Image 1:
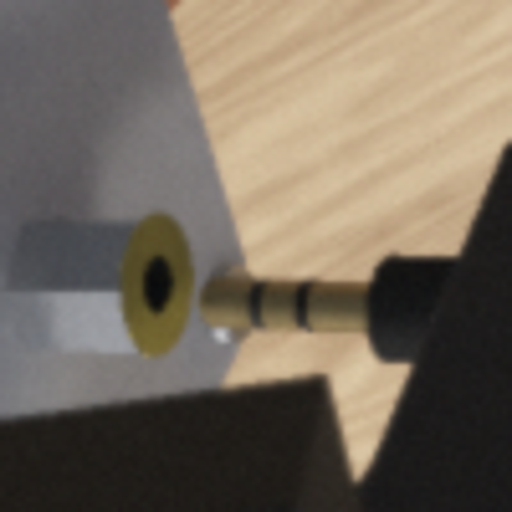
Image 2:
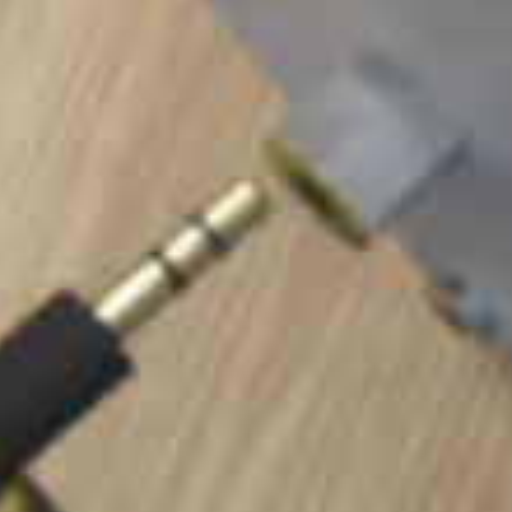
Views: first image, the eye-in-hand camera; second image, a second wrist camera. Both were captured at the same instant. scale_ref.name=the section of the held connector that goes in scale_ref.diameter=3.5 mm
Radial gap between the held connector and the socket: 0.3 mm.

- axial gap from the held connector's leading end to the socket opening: 3 mm
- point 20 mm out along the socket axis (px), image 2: [89, 396]
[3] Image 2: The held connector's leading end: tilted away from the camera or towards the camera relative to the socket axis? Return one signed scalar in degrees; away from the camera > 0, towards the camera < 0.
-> 1.2
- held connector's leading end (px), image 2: [258, 191]
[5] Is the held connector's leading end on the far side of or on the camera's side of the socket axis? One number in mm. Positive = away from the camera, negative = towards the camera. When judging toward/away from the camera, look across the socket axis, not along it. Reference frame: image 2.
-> 1
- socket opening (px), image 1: [157, 284]
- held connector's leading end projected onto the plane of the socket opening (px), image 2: [286, 166]
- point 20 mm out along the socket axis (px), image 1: [420, 286]
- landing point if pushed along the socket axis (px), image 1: [174, 301]
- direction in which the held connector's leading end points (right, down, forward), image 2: [0.76, -0.63, 0.15]
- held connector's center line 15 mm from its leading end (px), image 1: [401, 309]
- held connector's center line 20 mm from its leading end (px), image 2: [29, 388]
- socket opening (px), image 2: [315, 194]
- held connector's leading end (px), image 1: [206, 301]
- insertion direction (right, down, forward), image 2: [0.75, -0.65, 0.13]
